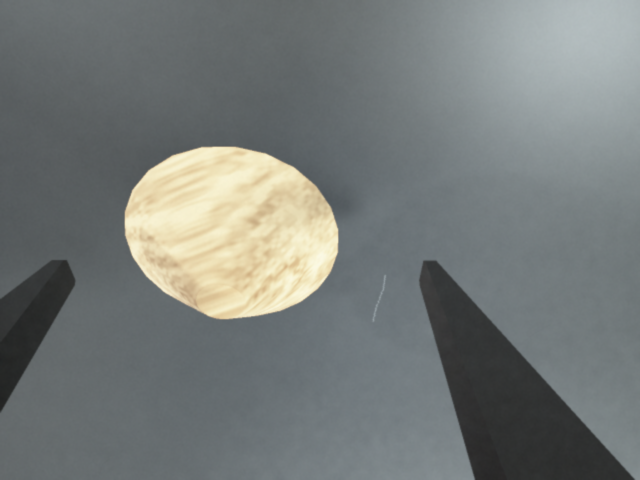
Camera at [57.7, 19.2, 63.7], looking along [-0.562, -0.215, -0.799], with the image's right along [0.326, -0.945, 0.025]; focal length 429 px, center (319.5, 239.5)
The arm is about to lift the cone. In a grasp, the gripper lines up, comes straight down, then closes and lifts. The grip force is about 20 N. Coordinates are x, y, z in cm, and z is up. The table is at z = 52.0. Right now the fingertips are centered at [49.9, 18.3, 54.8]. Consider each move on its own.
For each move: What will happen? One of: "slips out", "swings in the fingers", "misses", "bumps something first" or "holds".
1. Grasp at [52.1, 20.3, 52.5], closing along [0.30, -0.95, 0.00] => misses
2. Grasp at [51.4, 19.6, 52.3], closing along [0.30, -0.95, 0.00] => slips out
